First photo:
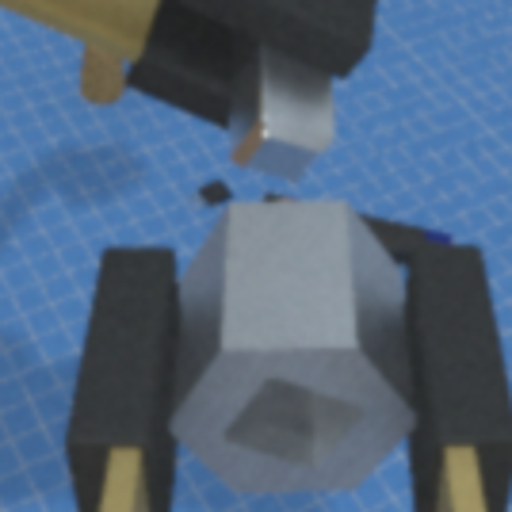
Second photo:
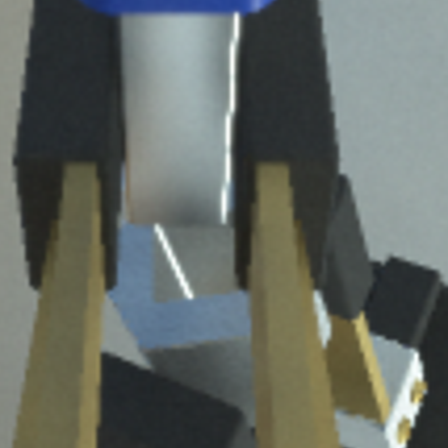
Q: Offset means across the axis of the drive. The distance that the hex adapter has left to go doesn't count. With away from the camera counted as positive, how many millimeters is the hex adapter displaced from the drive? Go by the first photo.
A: -2.6 mm
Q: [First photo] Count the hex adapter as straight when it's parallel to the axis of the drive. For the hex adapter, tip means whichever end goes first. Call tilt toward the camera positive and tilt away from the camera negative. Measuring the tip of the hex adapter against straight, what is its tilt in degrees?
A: -16°
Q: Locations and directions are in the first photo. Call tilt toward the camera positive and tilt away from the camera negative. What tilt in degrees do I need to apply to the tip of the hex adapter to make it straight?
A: +16°
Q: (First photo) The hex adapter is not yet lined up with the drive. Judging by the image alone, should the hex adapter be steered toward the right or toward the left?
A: Toward the left
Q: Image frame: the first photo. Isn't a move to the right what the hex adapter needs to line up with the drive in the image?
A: No
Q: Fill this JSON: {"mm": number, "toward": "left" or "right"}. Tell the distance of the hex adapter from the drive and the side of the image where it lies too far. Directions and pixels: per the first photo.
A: {"mm": 1.3, "toward": "right"}
